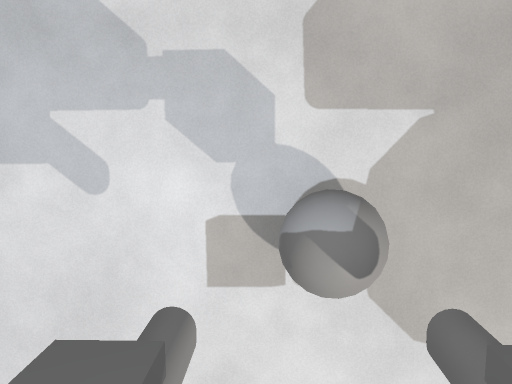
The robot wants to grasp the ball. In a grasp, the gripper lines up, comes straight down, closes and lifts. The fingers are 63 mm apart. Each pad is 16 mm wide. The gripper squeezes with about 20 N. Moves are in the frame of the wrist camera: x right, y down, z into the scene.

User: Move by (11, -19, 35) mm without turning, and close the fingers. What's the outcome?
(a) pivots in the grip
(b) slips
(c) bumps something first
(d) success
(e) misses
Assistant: d

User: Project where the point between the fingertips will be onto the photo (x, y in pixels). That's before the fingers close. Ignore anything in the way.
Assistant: (327, 247)

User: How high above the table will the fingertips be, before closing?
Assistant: 21 mm
